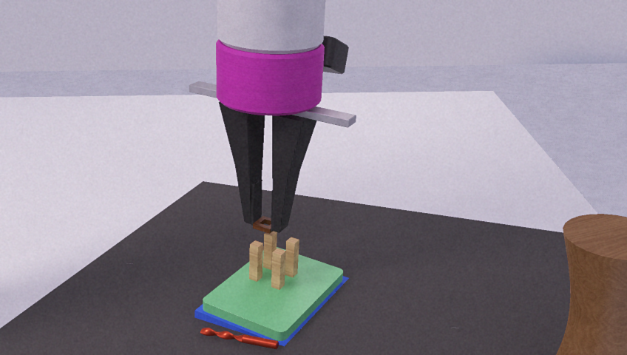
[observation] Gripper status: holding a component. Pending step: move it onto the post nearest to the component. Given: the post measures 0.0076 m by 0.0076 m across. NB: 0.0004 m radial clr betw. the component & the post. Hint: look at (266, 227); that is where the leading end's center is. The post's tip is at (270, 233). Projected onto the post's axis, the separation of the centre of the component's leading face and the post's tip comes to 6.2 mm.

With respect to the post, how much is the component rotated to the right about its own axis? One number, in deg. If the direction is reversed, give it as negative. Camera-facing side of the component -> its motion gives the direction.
+1
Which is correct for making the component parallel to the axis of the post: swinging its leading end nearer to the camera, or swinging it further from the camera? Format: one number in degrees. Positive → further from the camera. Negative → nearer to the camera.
0
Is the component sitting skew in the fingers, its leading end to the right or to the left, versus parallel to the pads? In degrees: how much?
Can't tell exactly from this view: somewhere between 43 degrees left and 7 degrees right. A closer look or another angle would help.
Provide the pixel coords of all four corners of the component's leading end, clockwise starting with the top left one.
(252, 228), (262, 220), (280, 225), (269, 234)
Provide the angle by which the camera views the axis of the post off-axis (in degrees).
60 degrees
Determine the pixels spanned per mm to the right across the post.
1.2
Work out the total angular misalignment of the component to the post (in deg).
0 degrees
